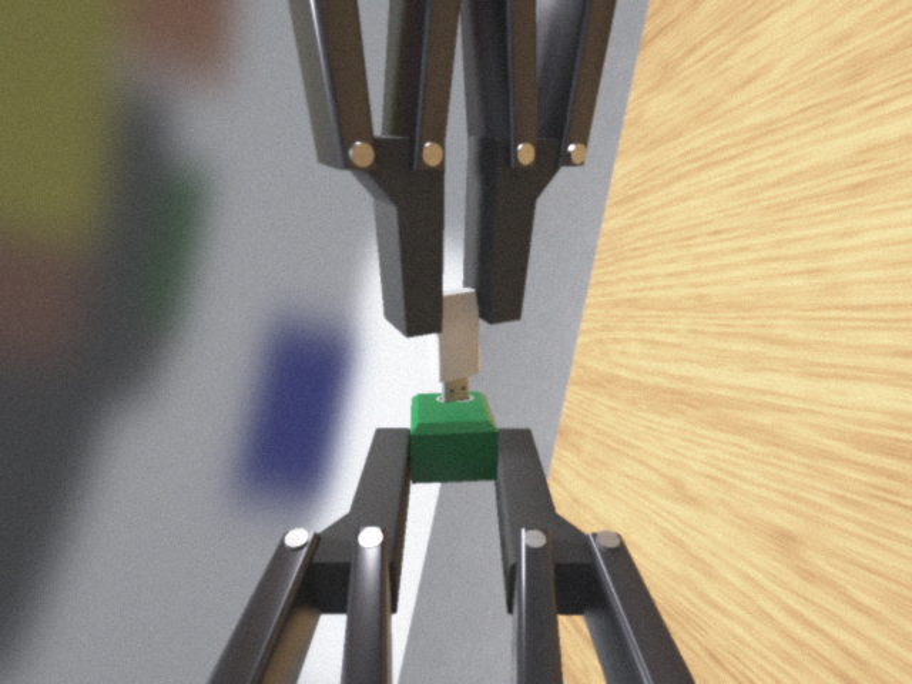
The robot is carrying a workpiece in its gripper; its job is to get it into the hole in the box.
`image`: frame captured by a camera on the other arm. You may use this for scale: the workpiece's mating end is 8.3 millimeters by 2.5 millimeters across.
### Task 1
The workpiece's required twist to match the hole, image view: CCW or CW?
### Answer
CW
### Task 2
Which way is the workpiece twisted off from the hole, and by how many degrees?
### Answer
Counterclockwise, 28°
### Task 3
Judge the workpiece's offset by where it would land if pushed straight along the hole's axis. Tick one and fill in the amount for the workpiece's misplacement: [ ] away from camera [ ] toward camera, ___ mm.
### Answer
Toward camera, 7 mm
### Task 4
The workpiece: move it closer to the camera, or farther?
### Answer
Farther
